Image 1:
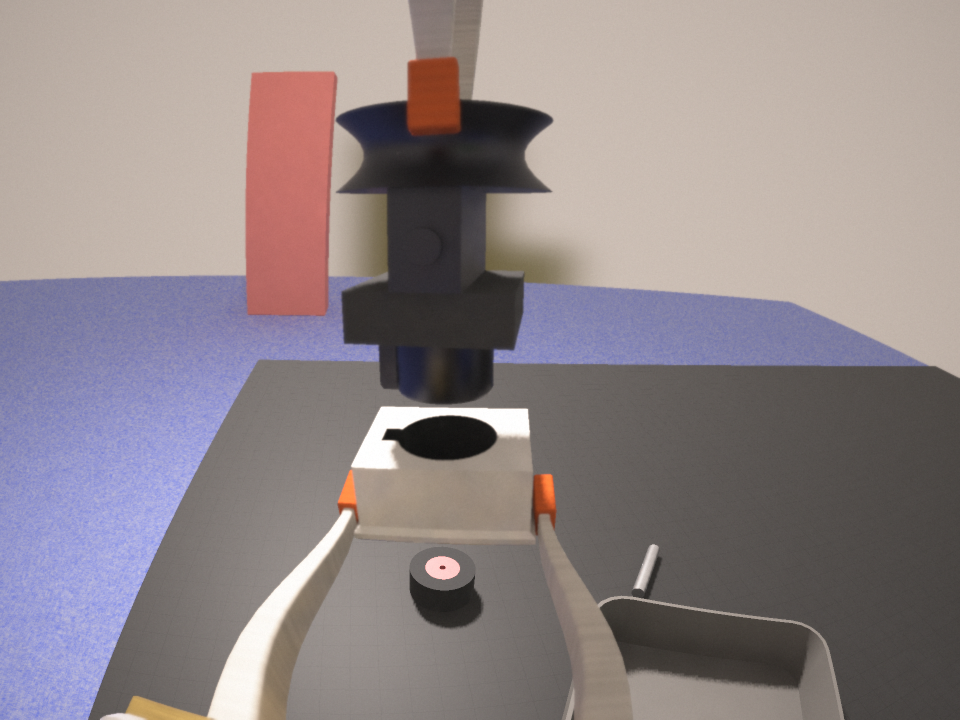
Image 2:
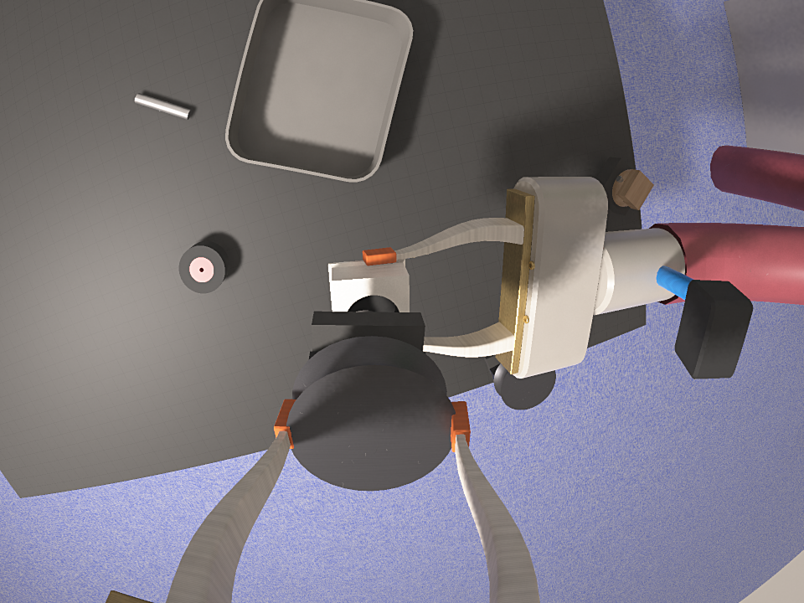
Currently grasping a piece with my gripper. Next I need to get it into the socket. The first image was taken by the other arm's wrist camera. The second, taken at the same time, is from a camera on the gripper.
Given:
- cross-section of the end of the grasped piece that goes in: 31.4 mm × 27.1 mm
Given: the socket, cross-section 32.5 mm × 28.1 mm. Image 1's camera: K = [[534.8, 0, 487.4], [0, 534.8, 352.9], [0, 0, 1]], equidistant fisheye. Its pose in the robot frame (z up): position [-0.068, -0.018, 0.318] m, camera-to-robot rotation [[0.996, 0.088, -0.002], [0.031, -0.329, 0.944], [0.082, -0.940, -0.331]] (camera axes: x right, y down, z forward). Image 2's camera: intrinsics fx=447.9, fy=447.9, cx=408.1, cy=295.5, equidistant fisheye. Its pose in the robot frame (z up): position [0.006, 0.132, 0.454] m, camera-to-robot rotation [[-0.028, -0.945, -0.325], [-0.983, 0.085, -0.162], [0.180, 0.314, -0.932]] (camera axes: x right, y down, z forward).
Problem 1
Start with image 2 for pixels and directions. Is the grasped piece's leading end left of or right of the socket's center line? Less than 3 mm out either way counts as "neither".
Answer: Left
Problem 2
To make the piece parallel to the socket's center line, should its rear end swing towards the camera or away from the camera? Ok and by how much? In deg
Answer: 1° away
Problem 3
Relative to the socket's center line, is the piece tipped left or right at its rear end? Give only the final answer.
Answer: Left
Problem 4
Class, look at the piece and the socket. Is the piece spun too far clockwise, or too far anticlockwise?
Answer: clockwise
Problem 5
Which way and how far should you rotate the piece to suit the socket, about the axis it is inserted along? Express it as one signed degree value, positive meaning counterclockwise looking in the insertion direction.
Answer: +5°
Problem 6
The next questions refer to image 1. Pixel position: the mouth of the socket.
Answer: [447, 435]
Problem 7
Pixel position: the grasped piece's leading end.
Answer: [445, 388]
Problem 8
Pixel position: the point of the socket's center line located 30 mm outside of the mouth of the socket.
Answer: [444, 332]
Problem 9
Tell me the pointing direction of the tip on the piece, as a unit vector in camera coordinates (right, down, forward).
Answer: [-0.01, 0.96, 0.27]
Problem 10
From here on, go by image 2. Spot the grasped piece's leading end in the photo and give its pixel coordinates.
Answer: [365, 334]
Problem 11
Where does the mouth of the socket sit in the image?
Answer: [372, 320]
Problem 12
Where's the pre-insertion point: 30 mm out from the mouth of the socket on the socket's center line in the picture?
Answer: [379, 351]
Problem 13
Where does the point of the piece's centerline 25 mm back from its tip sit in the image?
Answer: [367, 362]
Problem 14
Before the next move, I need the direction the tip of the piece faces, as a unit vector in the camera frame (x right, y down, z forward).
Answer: [-0.12, -0.39, 0.91]
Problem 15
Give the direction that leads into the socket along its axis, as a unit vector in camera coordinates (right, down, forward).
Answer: [-0.17, -0.39, 0.90]
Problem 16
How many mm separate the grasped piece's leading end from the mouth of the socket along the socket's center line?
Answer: 12.4 mm
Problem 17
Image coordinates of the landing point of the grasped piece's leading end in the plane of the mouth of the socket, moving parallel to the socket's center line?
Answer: [363, 323]
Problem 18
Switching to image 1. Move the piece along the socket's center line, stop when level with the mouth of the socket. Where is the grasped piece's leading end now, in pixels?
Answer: [446, 427]
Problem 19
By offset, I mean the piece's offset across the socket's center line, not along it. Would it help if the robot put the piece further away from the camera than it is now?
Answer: No
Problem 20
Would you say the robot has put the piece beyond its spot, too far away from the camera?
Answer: Yes
